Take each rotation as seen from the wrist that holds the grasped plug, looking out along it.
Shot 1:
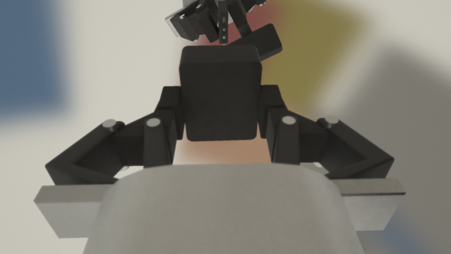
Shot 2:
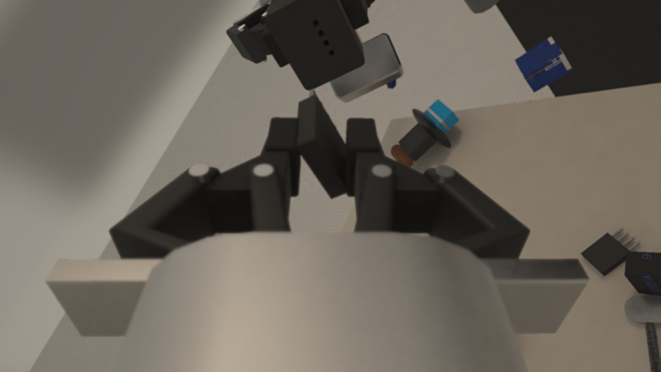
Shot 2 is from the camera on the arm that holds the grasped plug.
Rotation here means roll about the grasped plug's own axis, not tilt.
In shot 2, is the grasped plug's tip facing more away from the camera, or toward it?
away
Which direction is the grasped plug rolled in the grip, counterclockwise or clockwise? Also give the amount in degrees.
28.0 degrees counterclockwise
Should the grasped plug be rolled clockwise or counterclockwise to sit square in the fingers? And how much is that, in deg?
28.0 degrees clockwise
